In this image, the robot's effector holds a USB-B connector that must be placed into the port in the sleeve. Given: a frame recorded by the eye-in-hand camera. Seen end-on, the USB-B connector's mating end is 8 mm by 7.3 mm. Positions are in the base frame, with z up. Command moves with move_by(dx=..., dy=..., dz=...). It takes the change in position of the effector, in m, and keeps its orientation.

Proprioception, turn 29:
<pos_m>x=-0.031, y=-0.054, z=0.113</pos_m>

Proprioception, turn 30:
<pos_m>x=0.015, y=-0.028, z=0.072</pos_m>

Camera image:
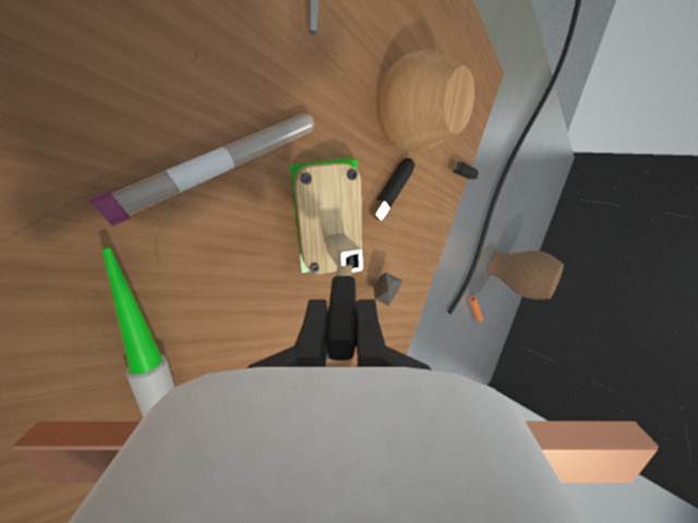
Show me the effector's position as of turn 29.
x=-0.031, y=-0.054, z=0.113
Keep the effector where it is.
move_by(dx=0.000, dy=0.000, dz=0.000)
